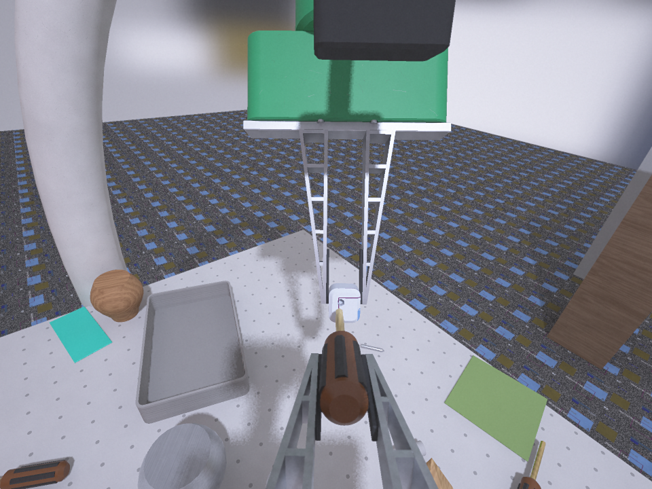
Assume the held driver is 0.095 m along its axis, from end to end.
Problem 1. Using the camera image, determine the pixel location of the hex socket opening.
[340, 302]

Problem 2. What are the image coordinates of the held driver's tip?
[339, 311]

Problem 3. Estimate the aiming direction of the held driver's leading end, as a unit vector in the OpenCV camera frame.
[0.02, -0.12, 0.99]

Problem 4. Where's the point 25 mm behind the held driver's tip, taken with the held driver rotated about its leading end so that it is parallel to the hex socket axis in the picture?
[340, 326]

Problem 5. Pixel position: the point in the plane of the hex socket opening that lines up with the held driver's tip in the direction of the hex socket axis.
[338, 305]

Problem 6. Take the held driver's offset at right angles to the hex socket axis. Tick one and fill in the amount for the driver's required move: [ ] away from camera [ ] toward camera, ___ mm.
Toward camera, 2 mm

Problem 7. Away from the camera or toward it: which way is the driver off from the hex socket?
away

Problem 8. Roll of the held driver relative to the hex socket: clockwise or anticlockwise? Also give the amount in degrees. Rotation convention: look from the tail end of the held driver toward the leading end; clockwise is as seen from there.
Hard to tell from this view: probably between 21.0 degrees clockwise and 12.0 degrees anticlockwise. I'd look again from closer, or from another side.
